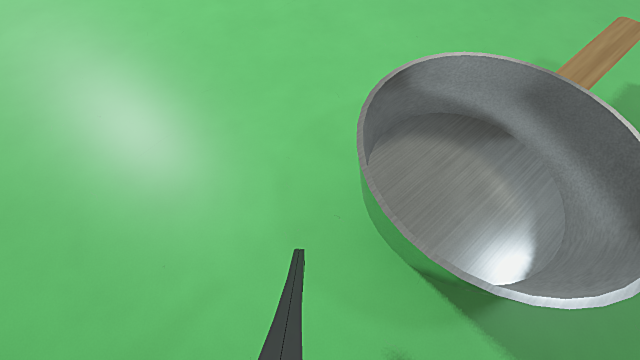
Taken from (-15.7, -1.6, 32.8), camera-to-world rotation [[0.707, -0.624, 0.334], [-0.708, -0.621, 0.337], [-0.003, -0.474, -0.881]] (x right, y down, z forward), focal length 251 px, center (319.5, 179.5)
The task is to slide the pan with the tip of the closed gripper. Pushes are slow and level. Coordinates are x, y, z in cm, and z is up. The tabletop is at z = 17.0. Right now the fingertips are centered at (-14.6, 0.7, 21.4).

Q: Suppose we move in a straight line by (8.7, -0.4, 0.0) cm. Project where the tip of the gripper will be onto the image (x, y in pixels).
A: (420, 146)

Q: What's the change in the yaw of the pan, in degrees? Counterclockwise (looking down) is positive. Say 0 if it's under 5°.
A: -11

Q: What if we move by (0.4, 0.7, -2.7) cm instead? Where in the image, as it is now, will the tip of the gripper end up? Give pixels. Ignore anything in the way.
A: (299, 250)

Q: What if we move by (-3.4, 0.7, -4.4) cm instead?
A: (251, 306)

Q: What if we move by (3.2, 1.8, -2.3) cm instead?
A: (321, 201)

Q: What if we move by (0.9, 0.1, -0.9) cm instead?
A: (313, 243)

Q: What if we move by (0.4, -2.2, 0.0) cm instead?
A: (342, 286)

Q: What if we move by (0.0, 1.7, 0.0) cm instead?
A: (275, 229)

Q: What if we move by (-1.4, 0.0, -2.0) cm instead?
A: (281, 283)
